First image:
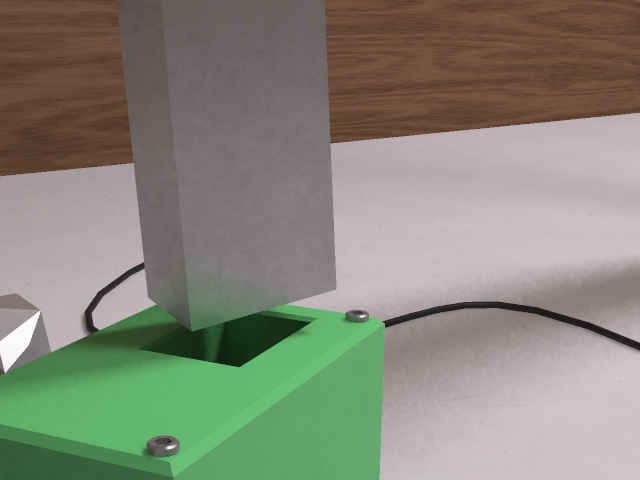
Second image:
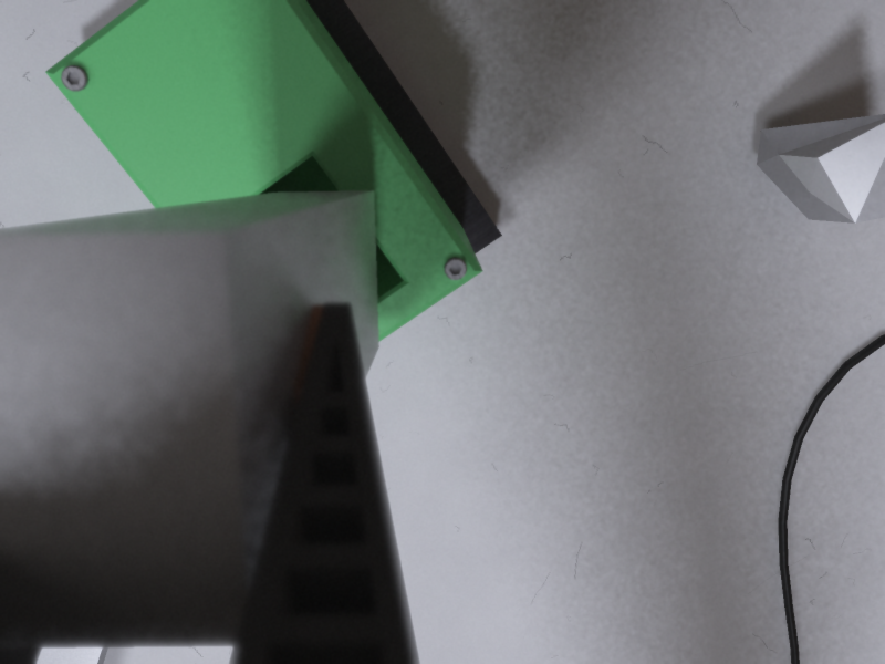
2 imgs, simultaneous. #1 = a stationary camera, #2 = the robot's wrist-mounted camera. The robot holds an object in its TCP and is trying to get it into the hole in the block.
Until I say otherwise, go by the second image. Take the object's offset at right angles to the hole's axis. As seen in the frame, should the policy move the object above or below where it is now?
Above
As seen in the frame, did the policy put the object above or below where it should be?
Below
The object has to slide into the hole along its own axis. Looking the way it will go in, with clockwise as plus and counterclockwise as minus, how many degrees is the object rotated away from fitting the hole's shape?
+34°
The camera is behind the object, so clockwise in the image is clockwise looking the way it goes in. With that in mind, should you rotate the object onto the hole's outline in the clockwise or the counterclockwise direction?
Rotate it in the counterclockwise direction.
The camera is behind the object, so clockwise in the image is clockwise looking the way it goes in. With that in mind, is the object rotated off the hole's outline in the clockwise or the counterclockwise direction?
It's rotated off in the clockwise direction.
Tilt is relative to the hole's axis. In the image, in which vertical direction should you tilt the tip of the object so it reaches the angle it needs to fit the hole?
Up
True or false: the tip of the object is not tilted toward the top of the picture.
True
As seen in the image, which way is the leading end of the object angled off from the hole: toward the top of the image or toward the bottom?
bottom
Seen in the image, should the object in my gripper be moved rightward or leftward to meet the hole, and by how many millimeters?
Leftward, 2 mm
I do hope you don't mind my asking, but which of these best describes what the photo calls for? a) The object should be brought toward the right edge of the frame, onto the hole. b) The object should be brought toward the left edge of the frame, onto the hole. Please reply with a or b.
b
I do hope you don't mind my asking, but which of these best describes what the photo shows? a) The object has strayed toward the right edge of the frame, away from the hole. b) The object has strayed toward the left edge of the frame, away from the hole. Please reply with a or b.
a
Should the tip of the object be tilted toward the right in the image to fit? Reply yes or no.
no
